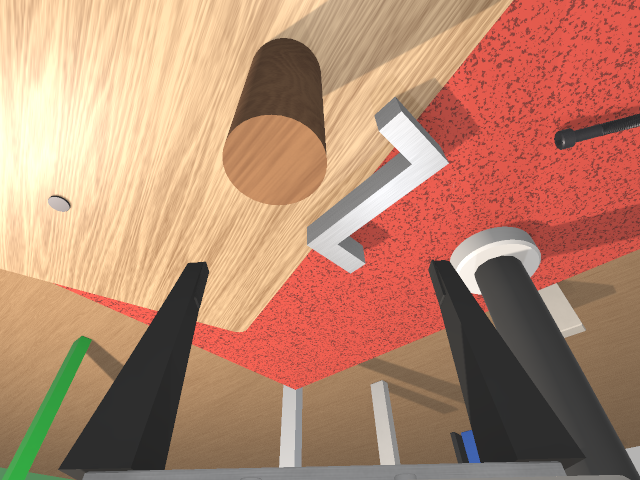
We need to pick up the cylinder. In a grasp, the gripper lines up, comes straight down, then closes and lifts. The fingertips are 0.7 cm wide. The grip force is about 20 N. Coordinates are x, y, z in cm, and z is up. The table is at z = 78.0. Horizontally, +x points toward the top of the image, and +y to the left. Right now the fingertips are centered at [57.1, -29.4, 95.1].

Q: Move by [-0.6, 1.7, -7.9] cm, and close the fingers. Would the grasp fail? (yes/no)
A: yes
